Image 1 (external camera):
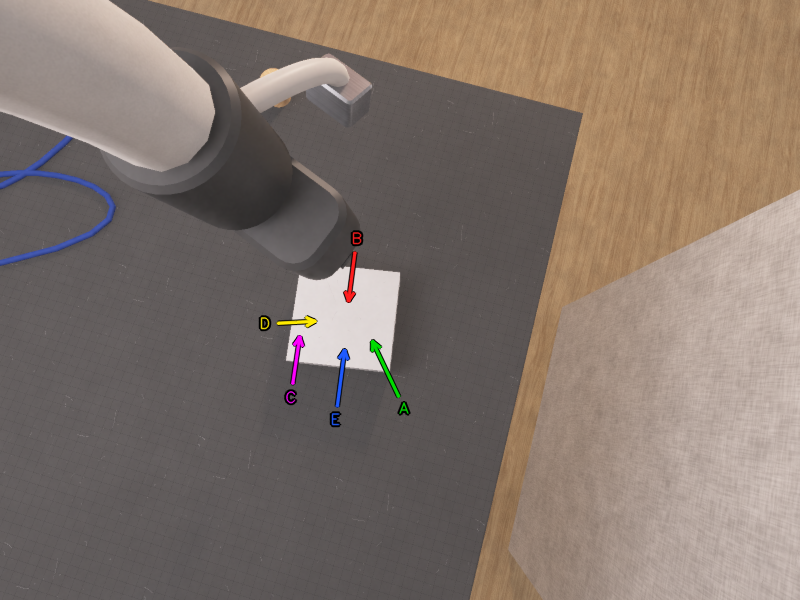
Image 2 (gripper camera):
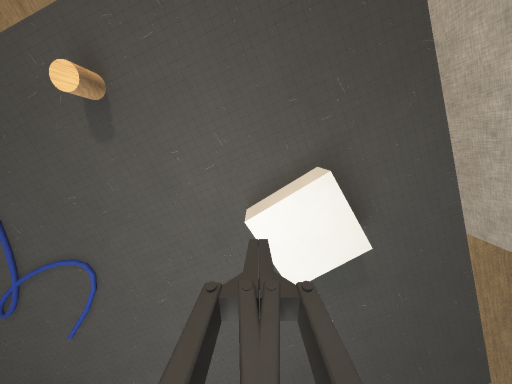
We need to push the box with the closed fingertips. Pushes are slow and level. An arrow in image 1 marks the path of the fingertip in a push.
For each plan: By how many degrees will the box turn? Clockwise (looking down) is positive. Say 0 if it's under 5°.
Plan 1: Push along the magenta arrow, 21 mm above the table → 19
